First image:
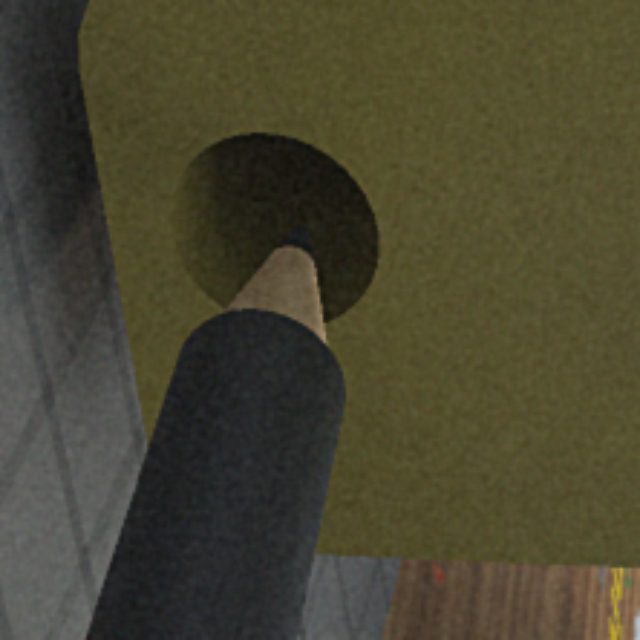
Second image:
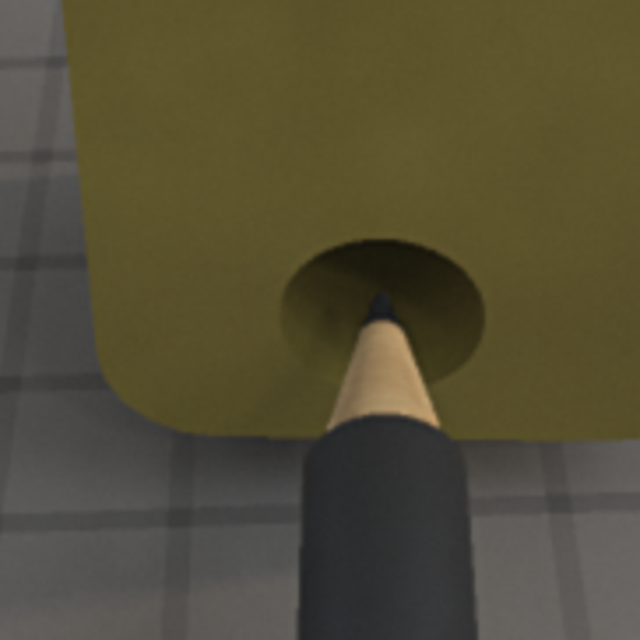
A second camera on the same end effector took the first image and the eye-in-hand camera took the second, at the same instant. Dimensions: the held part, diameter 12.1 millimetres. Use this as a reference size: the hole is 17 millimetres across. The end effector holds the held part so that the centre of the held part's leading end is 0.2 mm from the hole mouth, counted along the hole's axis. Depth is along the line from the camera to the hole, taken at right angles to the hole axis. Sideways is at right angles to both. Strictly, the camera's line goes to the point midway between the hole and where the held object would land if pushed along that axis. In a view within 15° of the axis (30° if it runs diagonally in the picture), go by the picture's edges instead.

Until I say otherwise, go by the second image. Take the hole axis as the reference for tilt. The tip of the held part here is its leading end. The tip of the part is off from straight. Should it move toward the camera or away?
toward
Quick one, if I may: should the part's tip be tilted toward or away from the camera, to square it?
Toward
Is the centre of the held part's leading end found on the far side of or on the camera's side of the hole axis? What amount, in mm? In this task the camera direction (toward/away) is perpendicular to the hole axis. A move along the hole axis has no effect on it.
2 mm to the camera's side
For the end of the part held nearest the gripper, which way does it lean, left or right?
right
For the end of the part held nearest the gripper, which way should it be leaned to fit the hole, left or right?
left
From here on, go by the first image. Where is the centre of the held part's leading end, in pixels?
(300, 232)
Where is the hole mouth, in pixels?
(273, 231)
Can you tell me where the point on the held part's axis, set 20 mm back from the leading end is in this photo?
(261, 381)
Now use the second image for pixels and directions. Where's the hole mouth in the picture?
(382, 317)
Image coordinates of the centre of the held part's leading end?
(381, 298)
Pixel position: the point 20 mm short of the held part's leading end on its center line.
(384, 473)
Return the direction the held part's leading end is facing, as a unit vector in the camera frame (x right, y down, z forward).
[0.00, -0.43, 0.90]
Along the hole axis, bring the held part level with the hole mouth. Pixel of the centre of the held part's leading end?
(381, 296)
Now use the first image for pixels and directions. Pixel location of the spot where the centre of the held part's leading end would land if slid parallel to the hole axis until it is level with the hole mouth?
(301, 231)
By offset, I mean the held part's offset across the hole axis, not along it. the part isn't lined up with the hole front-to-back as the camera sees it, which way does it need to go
back, away from the camera
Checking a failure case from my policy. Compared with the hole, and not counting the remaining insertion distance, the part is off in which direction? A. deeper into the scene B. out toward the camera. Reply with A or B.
B
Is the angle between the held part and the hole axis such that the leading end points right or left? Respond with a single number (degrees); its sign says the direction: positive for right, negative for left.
-5
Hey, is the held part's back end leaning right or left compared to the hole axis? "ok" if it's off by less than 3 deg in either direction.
right
